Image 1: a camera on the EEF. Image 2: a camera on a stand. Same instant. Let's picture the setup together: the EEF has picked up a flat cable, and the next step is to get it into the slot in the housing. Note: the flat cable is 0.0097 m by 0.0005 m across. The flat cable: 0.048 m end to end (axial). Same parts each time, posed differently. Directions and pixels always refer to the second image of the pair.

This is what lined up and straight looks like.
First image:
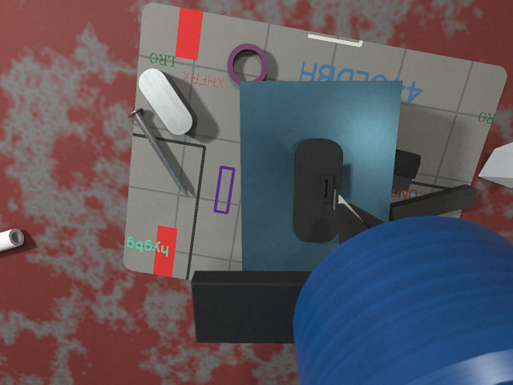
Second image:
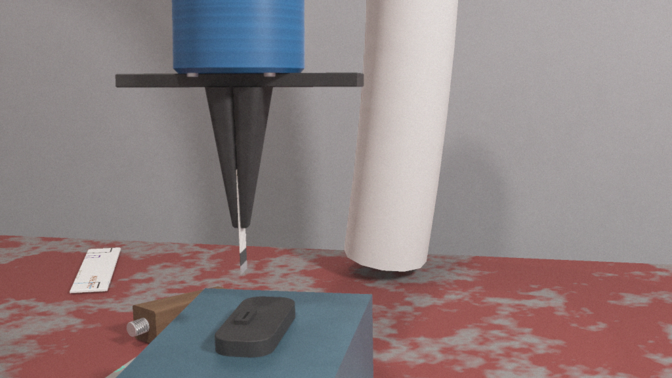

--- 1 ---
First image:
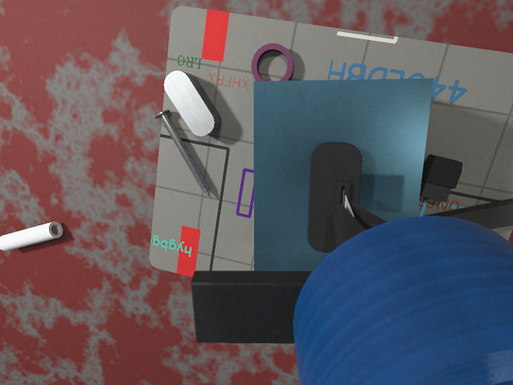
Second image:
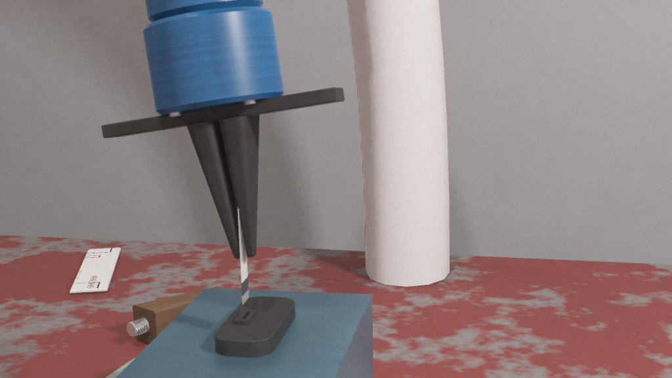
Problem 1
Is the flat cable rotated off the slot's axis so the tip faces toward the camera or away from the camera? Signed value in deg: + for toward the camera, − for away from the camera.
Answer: 0
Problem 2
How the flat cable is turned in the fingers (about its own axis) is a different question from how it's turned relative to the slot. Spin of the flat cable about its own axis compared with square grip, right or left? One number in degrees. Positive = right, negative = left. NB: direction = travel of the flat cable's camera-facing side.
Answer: 0
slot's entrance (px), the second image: (245, 314)
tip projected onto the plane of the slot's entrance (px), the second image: (246, 314)
